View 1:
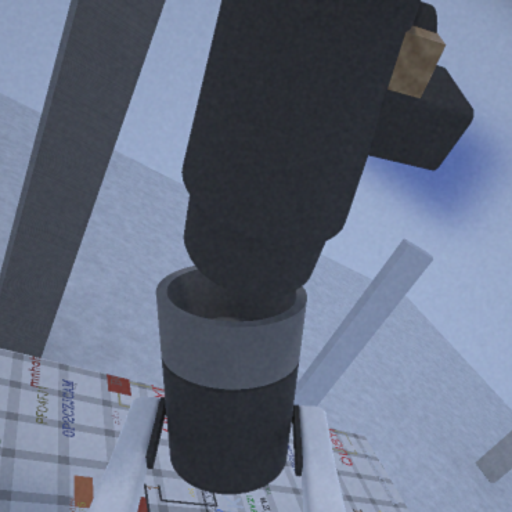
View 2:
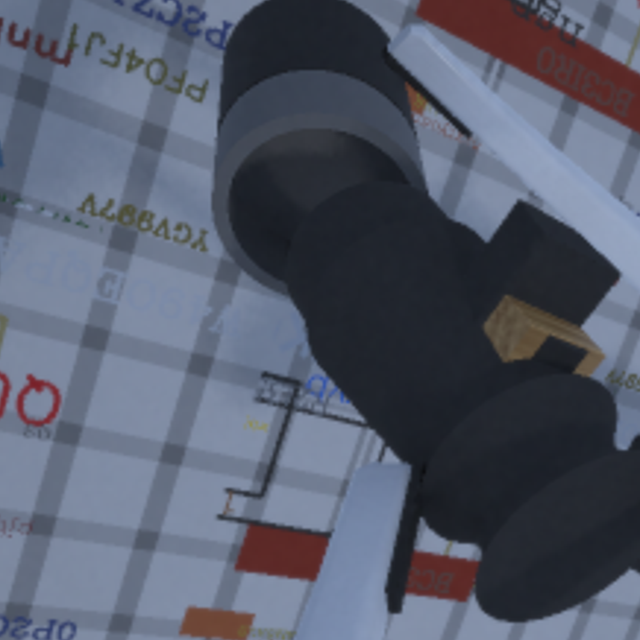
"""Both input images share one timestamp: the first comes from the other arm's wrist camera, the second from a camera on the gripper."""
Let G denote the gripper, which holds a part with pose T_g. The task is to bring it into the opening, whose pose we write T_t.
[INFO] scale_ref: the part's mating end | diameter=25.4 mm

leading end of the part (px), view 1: (249, 253)
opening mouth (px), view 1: (232, 290)
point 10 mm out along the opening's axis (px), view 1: (233, 243)
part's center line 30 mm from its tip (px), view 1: (298, 80)
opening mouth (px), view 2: (324, 215)
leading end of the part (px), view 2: (366, 255)
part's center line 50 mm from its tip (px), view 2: (538, 484)
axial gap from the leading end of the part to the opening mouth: 9.9 mm
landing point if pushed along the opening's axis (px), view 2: (362, 220)
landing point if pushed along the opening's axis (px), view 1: (247, 301)

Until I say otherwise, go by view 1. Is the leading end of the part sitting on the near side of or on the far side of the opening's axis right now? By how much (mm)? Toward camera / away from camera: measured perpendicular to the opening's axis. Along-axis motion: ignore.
near side, 4.7 mm

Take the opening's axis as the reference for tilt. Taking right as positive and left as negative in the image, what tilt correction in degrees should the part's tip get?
11.2°

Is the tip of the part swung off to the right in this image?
No.

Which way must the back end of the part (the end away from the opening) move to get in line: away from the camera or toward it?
Away from the camera

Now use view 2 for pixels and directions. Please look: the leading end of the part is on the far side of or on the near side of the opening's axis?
far side

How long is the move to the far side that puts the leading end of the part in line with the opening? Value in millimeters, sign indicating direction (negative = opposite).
-1.1

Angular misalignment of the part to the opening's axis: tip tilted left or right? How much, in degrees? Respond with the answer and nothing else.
left, 20.1°
